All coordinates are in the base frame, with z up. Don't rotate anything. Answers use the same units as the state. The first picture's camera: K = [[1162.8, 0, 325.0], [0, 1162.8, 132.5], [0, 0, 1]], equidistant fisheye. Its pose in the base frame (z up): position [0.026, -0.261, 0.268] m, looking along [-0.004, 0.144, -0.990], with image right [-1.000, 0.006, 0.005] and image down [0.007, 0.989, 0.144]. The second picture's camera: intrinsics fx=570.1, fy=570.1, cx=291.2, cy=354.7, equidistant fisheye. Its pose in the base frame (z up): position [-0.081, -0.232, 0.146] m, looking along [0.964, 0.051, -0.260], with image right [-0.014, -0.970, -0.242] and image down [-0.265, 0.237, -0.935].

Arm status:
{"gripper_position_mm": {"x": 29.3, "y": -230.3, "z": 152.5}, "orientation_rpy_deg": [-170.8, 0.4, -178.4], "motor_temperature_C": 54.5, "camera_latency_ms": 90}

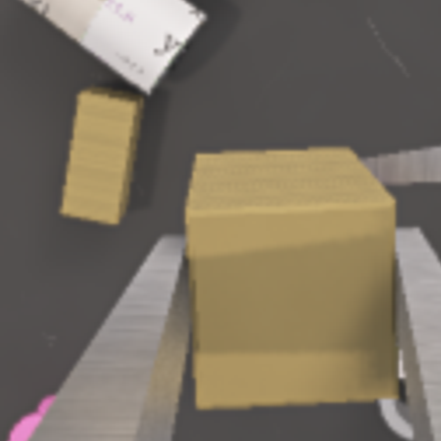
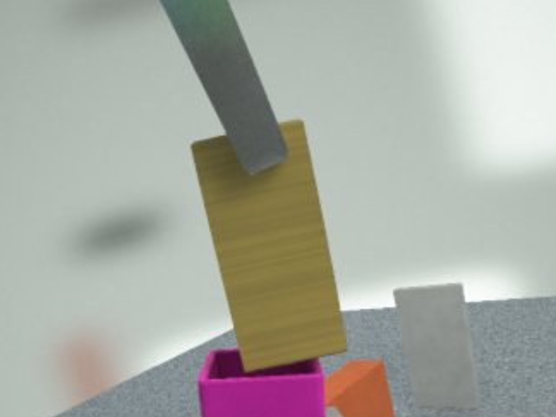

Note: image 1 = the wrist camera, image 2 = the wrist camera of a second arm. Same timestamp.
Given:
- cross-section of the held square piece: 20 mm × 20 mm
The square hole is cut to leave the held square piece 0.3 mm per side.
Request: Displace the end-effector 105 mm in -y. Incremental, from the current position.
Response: {"x": 0.0, "y": -105.0, "z": 0.0}

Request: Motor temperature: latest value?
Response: 54.5 C
